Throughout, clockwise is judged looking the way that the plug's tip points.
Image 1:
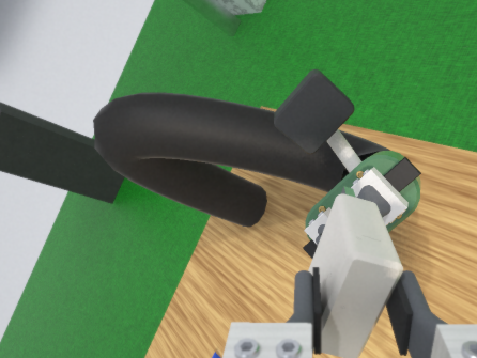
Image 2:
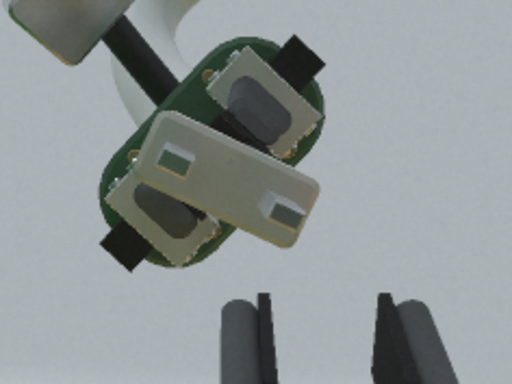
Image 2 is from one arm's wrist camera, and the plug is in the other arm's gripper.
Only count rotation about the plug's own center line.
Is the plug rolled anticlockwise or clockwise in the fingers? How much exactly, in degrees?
Clockwise, 18°
